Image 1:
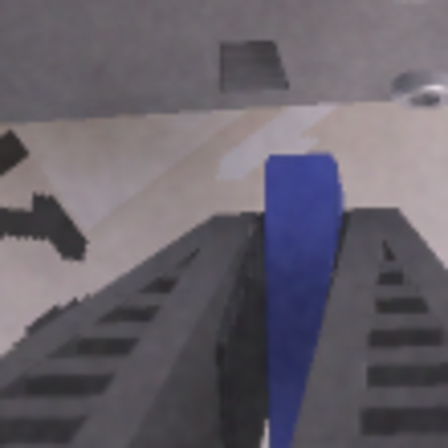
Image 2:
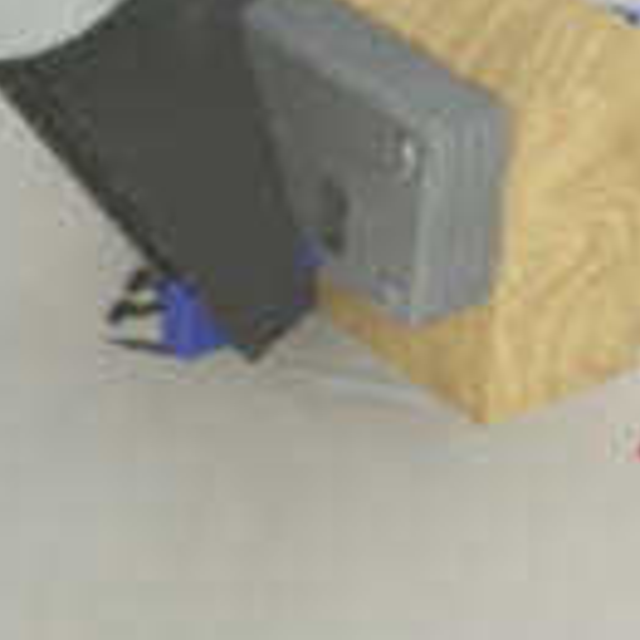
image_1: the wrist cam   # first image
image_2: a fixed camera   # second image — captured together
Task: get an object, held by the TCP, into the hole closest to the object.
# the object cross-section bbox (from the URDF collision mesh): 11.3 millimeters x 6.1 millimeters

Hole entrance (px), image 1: (246, 67)
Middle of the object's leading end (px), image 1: (305, 171)
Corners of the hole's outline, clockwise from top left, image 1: (199, 44), (274, 40), (290, 89), (220, 93)
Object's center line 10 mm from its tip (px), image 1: (307, 281)
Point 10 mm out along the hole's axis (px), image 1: (247, 176)
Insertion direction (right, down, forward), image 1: [-0.03, -0.97, 0.23]
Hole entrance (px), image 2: (331, 216)
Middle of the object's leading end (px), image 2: (307, 274)
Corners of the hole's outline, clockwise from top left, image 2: (321, 174), (348, 192), (341, 257), (315, 239)
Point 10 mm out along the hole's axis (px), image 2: (281, 233)
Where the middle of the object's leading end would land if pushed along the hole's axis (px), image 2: (347, 260)
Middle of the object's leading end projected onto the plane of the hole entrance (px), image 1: (303, 87)

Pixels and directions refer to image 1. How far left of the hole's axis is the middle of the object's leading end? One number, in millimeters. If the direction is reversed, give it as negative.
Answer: -5.0
